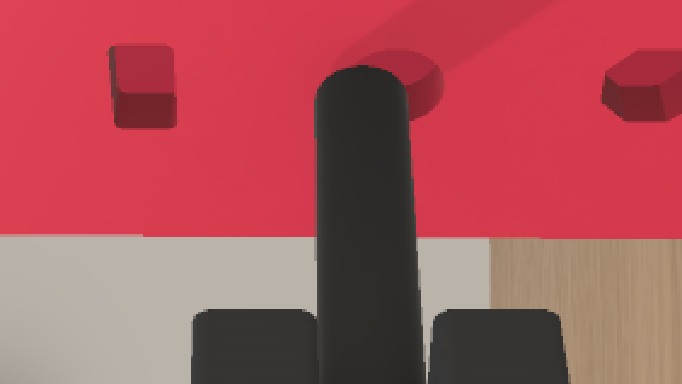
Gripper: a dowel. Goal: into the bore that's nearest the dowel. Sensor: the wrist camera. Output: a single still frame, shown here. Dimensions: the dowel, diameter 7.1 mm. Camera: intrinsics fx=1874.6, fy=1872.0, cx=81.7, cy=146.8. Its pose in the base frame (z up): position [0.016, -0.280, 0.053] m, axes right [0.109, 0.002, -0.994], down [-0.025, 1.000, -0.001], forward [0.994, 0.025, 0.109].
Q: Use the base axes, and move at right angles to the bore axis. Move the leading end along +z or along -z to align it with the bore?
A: -z
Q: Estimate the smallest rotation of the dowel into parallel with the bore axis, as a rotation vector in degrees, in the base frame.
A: [0, 0, -1]
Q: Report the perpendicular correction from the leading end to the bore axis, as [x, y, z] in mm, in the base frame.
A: [0.1, 0.1, -2.6]
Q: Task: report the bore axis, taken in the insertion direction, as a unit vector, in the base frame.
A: [0.75, -0.67, 0.00]
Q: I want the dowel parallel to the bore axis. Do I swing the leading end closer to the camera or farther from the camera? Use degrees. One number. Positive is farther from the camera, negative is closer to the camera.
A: -1
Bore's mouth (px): (394, 87)
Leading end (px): (361, 97)
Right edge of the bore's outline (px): (444, 84)
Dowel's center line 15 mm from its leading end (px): (366, 237)
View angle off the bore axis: 42 deg
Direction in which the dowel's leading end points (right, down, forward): [0.08, -0.68, 0.73]
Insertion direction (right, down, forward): [0.08, -0.68, 0.72]
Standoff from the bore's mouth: 1.4 mm
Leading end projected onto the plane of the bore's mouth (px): (360, 85)
